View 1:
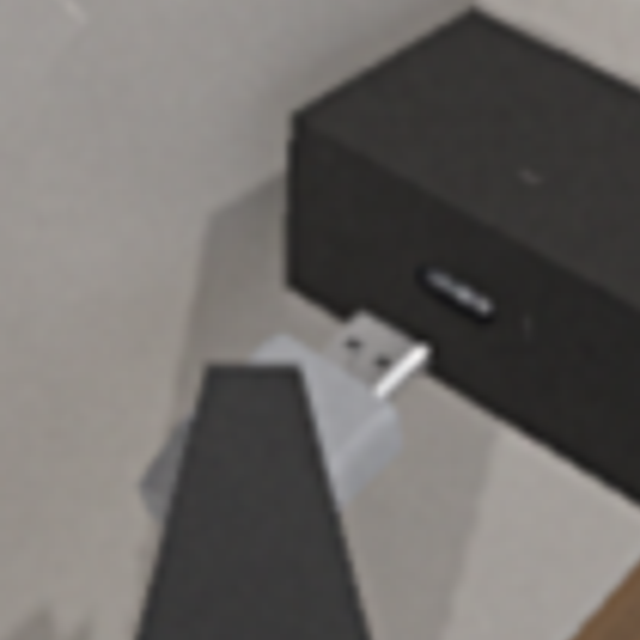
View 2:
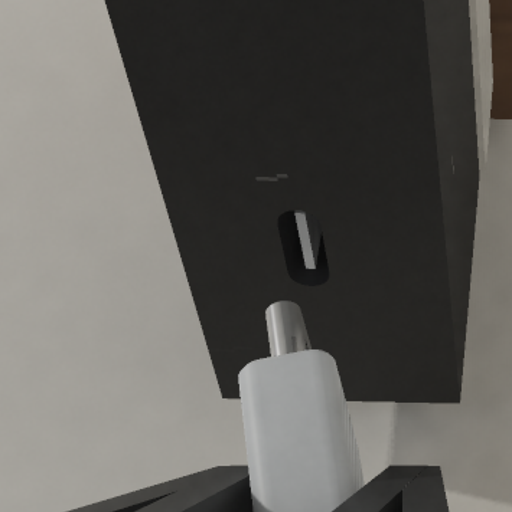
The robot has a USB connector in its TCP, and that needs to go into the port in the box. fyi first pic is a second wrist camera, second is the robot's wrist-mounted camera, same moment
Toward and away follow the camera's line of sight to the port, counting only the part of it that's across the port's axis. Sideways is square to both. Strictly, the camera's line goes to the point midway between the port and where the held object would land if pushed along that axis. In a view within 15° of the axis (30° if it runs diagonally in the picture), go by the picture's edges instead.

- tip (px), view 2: (289, 332)
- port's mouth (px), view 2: (304, 249)
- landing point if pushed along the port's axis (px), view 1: (453, 296)
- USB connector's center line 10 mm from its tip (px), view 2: (305, 443)
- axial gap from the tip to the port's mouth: 8 mm

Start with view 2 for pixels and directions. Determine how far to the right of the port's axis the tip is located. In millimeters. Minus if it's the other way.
0

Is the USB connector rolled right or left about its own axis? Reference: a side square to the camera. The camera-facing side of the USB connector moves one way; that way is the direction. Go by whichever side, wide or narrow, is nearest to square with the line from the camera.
left

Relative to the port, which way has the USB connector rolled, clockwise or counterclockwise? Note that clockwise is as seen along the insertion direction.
counterclockwise
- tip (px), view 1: (394, 338)
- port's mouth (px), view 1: (453, 296)
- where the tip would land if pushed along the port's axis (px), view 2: (304, 249)
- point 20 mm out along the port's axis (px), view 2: (266, 467)
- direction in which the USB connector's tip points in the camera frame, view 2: [-0.24, -0.78, 0.58]
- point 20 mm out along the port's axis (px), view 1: (302, 404)

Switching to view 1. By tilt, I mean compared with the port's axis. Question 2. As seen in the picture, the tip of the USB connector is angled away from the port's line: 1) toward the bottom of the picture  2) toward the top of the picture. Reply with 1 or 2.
2
